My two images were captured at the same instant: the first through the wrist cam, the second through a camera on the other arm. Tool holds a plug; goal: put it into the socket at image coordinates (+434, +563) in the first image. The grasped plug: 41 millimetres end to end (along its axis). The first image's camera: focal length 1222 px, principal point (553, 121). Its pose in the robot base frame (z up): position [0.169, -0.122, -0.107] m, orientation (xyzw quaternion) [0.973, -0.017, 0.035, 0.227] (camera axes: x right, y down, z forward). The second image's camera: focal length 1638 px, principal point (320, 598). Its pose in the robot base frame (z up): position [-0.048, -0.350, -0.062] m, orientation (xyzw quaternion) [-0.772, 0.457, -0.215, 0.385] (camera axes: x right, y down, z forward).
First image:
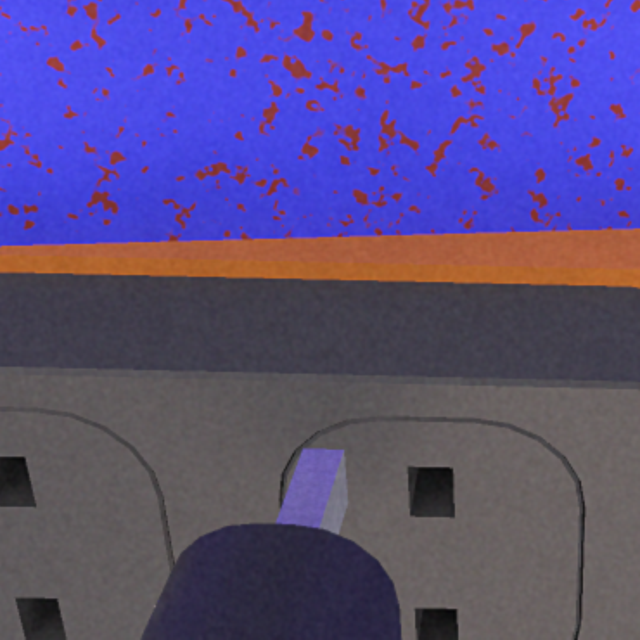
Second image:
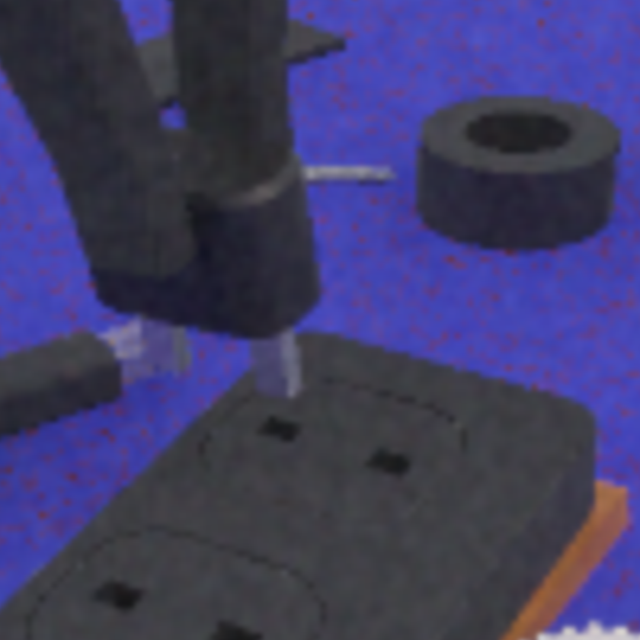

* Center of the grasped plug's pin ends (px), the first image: (334, 559)
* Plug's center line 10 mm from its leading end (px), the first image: (312, 636)
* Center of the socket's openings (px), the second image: (333, 445)
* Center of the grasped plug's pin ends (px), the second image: (225, 379)
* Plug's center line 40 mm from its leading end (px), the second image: (180, 161)
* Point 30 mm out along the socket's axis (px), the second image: (321, 296)
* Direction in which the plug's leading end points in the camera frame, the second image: [0.13, 0.74, 0.66]
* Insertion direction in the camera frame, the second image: [0.07, 0.74, 0.67]
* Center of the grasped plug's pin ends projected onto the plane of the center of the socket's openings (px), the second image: (234, 448)
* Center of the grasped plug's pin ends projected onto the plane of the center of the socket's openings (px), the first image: (357, 461)
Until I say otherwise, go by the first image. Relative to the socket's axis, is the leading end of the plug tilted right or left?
Right
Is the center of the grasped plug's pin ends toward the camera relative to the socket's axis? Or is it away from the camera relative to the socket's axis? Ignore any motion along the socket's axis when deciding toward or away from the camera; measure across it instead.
Toward
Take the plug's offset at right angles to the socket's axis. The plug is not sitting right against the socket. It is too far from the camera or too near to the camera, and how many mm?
Too near to the camera, by 13.6 mm.
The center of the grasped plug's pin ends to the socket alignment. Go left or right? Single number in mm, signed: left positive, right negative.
-10.8
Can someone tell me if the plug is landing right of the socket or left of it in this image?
It's landing left of it.
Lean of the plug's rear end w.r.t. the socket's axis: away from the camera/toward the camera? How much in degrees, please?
Toward, 3°
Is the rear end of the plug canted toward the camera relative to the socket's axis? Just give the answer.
Yes
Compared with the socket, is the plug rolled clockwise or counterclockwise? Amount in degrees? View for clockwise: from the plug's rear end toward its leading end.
Counterclockwise, 1°
